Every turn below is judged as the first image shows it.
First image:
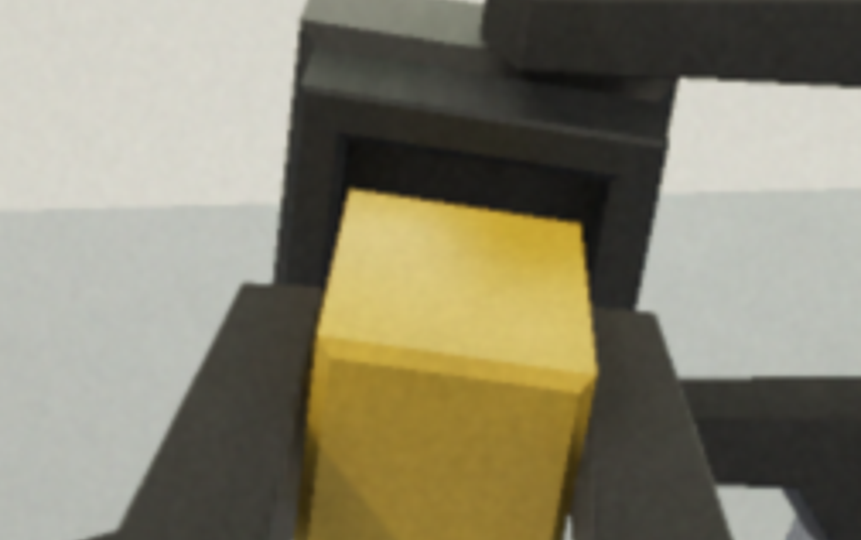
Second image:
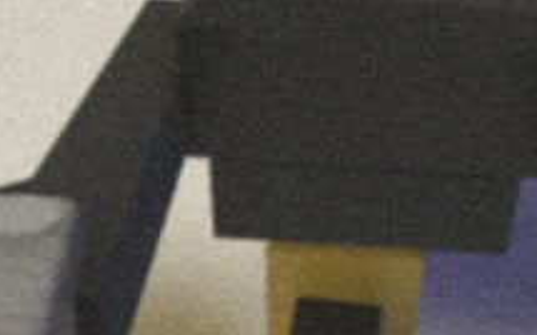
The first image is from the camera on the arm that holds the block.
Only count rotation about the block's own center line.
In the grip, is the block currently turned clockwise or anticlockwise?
Clockwise
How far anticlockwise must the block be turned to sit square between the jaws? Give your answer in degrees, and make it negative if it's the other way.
4
